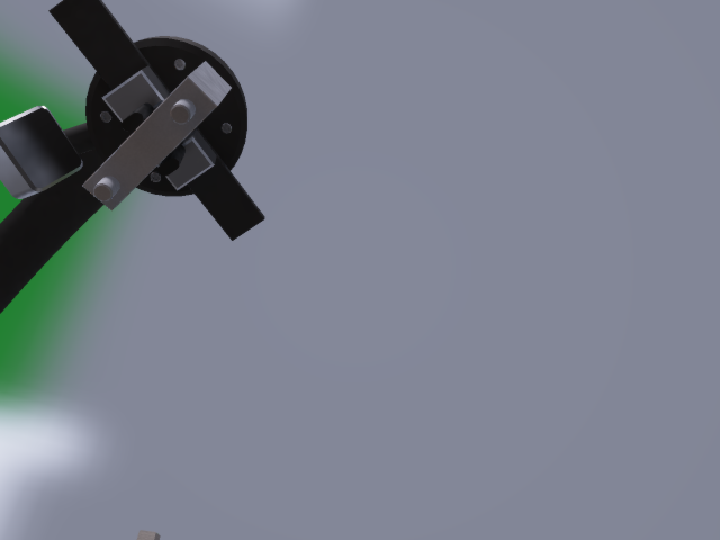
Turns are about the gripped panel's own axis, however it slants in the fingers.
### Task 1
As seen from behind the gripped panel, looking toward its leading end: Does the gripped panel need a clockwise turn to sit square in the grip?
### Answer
No
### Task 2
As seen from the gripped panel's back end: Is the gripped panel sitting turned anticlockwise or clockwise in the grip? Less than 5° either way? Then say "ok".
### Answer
Clockwise
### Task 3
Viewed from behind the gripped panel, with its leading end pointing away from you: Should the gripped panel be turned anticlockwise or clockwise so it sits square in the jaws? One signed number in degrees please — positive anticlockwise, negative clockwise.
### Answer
10
